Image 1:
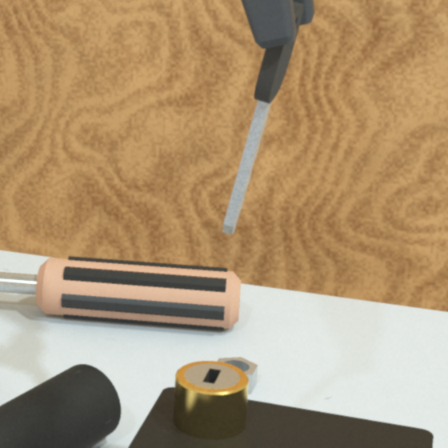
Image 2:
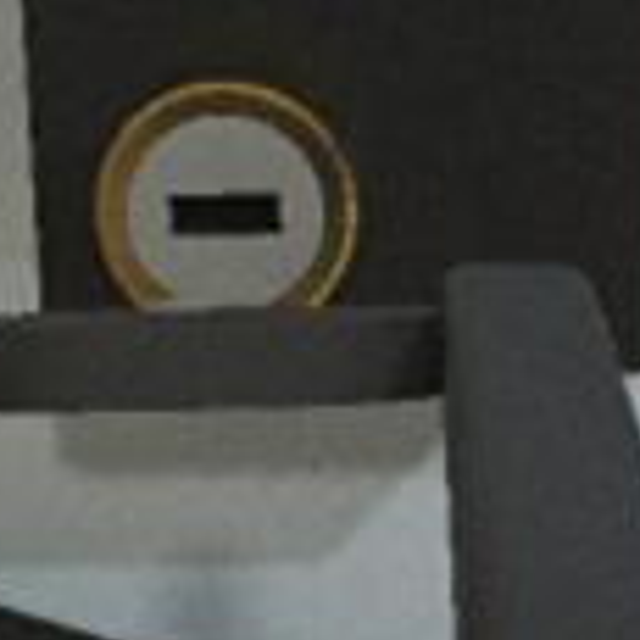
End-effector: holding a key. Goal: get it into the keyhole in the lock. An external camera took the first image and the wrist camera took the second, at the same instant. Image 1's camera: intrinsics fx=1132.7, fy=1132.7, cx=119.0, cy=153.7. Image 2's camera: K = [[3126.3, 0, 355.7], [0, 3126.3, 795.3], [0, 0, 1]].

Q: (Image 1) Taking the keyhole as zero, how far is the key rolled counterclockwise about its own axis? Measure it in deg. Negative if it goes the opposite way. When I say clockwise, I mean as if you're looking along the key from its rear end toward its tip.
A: 0
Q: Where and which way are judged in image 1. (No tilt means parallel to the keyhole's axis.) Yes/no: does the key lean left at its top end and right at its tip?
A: no
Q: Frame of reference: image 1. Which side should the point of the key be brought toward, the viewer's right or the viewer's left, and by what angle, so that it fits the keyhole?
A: The viewer's right, 11°
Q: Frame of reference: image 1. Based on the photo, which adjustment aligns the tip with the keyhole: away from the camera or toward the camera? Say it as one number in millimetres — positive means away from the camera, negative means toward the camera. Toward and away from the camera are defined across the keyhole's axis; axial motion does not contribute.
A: +1.5
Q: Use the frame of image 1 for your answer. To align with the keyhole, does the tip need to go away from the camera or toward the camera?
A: away
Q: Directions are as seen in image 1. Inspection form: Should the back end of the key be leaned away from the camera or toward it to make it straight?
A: The back end should be leaned 6° away from the camera.
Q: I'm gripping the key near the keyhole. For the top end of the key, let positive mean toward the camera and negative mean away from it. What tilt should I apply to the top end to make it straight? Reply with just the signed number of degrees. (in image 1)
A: -6
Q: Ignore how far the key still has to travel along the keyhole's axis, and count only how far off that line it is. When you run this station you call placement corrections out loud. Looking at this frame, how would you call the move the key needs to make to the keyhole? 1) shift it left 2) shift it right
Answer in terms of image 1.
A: 1
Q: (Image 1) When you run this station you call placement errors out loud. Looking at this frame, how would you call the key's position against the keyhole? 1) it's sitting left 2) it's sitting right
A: 2
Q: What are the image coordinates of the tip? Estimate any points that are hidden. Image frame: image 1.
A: (228, 231)
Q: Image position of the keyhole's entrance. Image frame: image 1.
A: (211, 376)
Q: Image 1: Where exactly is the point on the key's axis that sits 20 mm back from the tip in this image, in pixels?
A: (251, 150)
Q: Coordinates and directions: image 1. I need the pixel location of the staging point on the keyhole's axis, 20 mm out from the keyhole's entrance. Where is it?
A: (216, 296)
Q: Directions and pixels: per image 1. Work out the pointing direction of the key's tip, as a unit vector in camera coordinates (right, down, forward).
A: [-0.21, 0.90, 0.37]
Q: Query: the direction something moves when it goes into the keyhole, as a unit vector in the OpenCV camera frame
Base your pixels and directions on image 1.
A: [-0.03, 0.96, 0.26]
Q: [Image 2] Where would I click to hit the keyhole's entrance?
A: (225, 214)
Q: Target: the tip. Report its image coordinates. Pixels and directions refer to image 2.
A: (206, 319)
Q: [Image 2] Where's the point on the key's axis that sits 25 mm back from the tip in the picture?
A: (199, 337)
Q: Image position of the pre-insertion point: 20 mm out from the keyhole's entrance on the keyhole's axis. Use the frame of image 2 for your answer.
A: (205, 287)
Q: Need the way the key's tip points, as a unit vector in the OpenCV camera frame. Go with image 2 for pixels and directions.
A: [-0.03, -0.18, 0.98]
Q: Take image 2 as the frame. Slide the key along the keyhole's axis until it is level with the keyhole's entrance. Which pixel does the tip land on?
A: (242, 182)
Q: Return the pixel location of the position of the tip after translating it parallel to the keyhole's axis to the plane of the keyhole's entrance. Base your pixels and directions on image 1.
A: (219, 379)
